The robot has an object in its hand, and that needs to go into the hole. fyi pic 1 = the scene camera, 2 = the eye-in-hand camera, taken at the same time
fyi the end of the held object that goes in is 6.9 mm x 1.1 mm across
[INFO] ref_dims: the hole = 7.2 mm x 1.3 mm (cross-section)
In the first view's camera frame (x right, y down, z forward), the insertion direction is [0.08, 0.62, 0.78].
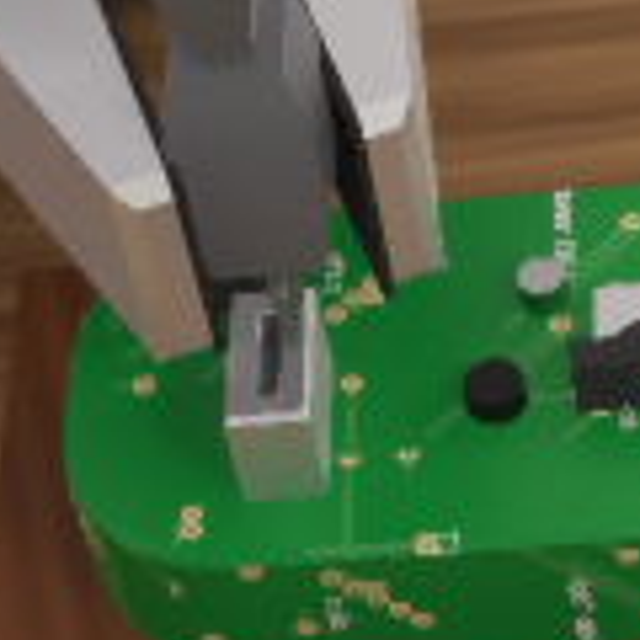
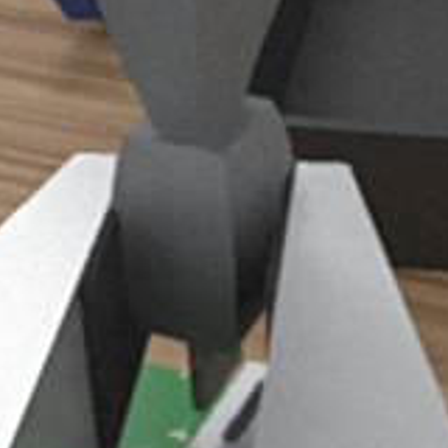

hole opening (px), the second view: (248, 409)
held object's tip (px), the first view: (294, 311)
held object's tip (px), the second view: (218, 383)
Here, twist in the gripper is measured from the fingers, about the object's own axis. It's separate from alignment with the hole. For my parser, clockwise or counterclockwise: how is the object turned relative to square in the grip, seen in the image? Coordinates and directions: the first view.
clockwise
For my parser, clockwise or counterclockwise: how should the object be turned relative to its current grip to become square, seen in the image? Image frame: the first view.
counterclockwise
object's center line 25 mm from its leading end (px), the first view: (222, 9)
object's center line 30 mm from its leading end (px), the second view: (194, 24)
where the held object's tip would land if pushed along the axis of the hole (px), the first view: (301, 340)
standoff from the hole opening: 2.7 mm
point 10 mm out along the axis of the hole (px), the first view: (241, 244)
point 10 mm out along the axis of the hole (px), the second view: (245, 307)
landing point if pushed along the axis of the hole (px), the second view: (219, 409)
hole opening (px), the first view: (268, 352)
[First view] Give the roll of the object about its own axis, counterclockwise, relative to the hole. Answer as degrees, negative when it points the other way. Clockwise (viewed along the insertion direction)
-1
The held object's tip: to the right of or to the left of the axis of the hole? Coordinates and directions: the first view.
right
